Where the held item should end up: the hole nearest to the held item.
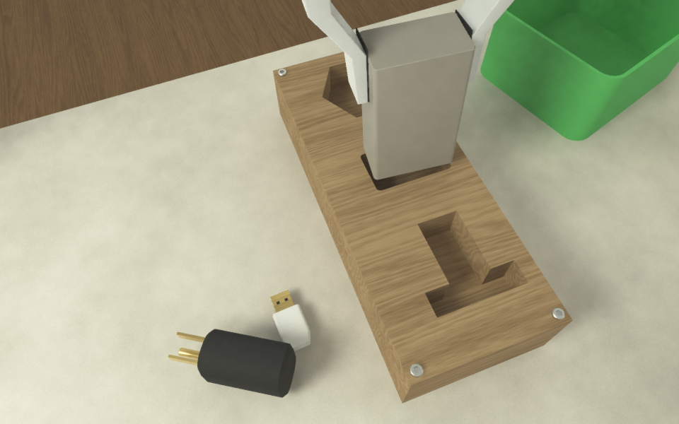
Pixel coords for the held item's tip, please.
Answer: (407, 153)
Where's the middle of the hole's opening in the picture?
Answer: (405, 161)
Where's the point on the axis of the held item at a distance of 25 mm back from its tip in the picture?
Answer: (409, 126)
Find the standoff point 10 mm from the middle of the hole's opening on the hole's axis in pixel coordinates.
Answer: (407, 151)
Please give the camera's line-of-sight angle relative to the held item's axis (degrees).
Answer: 39
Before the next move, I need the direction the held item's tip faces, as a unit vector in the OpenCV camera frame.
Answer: [0.07, 0.53, 0.85]
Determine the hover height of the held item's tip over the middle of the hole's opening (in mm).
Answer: 4.8
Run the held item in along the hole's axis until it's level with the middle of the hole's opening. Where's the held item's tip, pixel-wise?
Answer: (406, 158)
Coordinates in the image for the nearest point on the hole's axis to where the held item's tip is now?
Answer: (406, 156)
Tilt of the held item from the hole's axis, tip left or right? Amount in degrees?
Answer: 3 degrees right
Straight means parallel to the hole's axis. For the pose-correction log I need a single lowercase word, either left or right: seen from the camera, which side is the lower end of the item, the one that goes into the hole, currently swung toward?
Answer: right
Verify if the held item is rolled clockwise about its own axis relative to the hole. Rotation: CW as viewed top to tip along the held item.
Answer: yes
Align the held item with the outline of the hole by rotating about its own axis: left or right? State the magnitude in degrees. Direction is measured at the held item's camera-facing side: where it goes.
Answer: 8 degrees right
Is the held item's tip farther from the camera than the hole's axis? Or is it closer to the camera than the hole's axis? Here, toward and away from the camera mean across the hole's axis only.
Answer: farther
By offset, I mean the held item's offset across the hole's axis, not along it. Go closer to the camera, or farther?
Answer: Closer.
